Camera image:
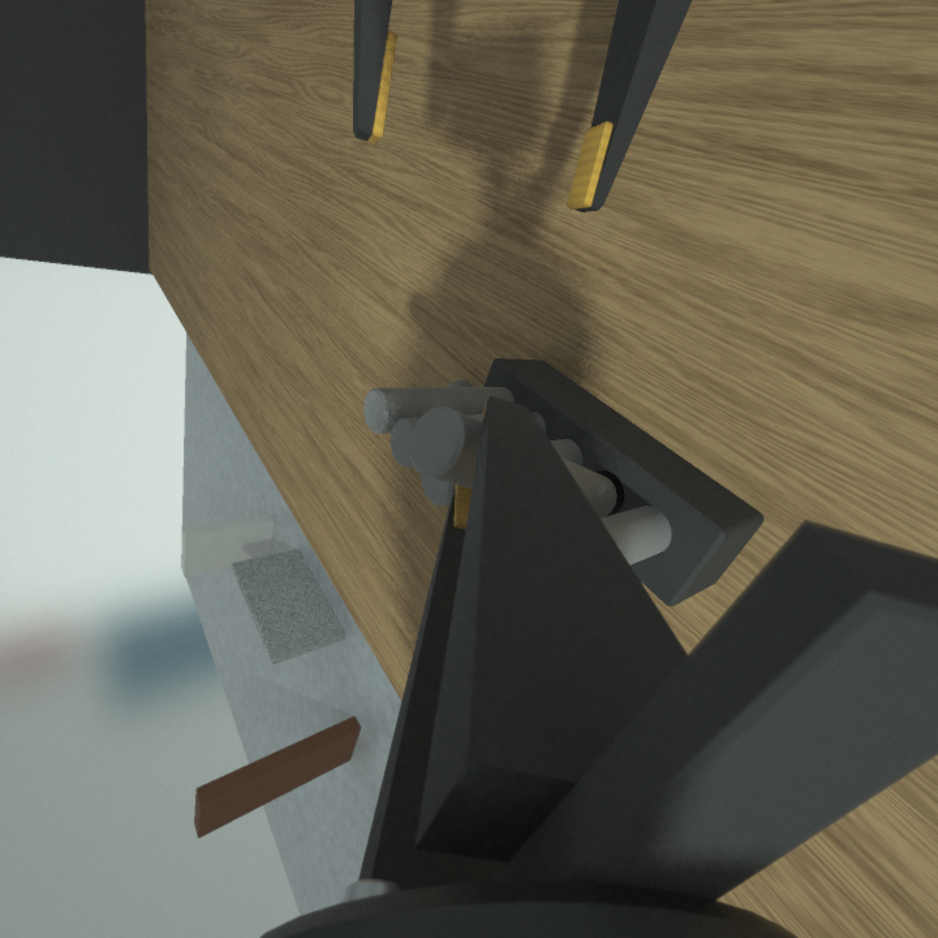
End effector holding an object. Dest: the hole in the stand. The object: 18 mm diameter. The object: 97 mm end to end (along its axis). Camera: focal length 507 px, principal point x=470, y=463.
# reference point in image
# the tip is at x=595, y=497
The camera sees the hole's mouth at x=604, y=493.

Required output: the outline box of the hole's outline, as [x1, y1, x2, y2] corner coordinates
[585, 469, 624, 516]
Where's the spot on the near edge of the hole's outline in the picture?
x=623, y=488
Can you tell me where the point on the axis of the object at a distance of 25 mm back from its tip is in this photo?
x=566, y=487
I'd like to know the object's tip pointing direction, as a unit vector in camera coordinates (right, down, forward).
[0.60, 0.20, 0.77]
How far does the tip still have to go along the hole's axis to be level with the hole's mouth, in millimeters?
4.4 mm
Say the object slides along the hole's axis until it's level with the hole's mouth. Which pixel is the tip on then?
x=602, y=495
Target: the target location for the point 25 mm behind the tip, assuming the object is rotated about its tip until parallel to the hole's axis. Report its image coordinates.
x=553, y=507
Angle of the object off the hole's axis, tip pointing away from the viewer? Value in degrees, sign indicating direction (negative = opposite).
16
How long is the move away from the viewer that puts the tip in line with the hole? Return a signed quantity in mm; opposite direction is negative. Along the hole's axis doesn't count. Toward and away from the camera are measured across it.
-1.1
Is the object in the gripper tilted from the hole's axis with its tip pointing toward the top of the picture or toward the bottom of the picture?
down
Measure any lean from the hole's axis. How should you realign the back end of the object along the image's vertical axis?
Tilt it down
